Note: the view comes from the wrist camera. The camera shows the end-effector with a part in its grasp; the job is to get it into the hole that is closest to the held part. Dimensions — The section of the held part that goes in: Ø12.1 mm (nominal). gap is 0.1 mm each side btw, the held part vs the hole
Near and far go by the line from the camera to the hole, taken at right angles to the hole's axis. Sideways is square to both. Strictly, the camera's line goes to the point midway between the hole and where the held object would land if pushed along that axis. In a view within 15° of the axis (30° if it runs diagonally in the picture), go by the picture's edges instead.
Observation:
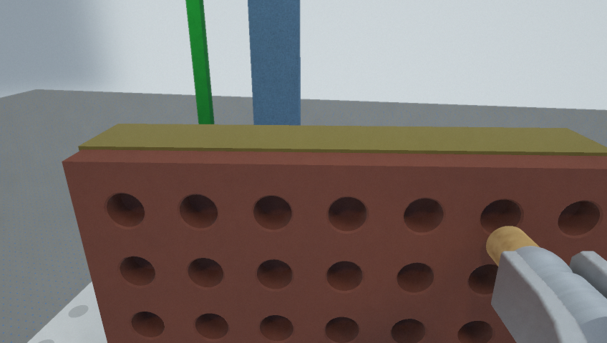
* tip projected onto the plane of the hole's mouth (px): (497, 233)
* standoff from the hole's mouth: 5.4 mm
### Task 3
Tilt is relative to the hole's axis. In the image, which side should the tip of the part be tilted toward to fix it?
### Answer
Right
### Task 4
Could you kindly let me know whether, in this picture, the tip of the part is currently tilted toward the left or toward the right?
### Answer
The tip is tilted toward the left.
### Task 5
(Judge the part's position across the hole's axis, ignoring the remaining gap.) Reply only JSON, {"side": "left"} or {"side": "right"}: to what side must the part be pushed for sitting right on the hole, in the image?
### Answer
{"side": "right"}
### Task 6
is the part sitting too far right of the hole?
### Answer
no
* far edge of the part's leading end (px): (515, 254)
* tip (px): (505, 242)
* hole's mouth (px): (501, 218)
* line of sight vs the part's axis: 40°
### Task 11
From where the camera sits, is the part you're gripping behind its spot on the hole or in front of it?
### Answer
Behind
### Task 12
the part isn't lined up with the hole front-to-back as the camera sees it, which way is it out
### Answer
back, away from the camera
